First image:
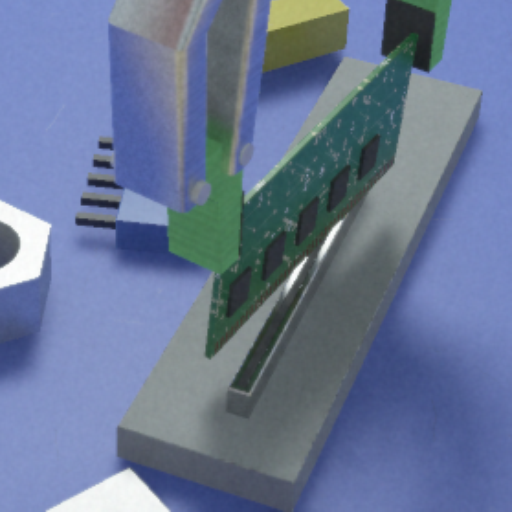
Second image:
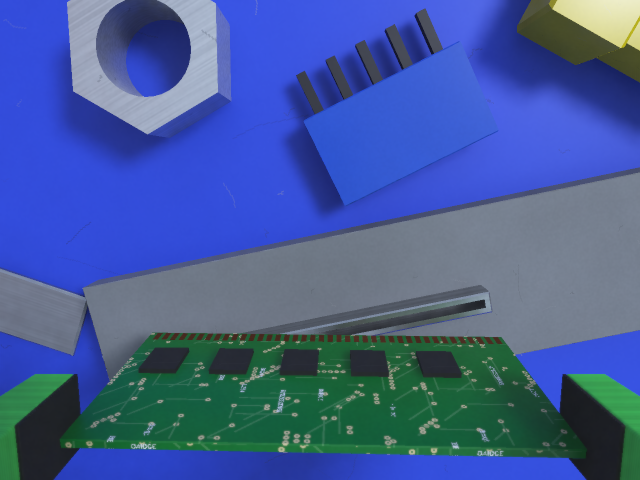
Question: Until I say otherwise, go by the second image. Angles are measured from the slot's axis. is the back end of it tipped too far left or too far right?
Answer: left

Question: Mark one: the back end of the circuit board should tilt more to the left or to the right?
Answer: right

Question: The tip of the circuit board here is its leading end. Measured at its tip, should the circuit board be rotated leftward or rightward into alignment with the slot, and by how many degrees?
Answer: Leftward, 2°

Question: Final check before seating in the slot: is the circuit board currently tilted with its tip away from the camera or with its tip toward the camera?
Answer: It is tilted with its tip 5° toward the camera.

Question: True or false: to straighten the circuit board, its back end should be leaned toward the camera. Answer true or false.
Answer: true

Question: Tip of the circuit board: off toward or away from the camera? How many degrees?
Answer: Toward, 5°

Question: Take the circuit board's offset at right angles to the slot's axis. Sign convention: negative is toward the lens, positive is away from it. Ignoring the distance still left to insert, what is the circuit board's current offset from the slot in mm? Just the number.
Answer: -1

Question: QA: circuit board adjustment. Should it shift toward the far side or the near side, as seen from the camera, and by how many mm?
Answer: Far side, 1 mm

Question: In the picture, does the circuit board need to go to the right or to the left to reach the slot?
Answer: It needs to go to the left.

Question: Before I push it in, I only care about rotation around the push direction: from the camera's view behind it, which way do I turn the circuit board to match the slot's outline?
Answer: Counterclockwise

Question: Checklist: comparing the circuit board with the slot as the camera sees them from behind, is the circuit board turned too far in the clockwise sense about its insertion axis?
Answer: Yes
